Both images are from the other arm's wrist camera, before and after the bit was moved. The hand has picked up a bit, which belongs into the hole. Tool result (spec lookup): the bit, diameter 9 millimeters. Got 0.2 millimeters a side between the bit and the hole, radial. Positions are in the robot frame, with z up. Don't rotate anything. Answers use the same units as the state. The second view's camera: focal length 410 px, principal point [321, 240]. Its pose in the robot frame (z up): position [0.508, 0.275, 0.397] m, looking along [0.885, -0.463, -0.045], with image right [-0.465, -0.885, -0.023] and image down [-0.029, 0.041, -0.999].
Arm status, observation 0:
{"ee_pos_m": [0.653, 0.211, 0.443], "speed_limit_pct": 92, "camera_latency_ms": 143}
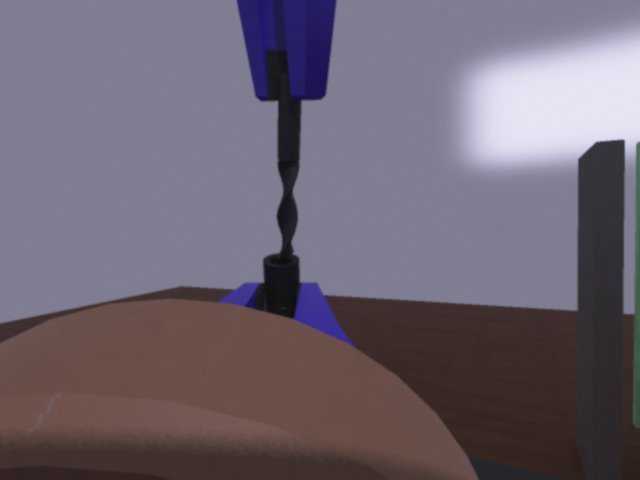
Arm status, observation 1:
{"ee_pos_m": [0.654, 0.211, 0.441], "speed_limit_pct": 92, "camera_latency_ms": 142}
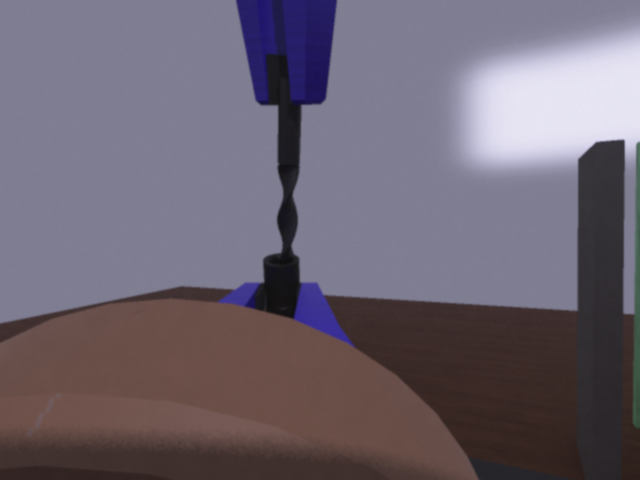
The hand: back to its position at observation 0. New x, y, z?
[0.653, 0.211, 0.443]
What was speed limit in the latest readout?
92%
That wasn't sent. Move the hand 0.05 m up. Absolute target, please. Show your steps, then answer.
Now at [0.654, 0.211, 0.441]
Move by [0.000, 0.000, 0.050]
x: 0.654 + 0.000 = 0.654
y: 0.211 + 0.000 = 0.211
z: 0.441 + 0.050 = 0.491
So: [0.654, 0.211, 0.491]
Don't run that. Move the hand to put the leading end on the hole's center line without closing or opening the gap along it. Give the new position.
[0.653, 0.214, 0.440]
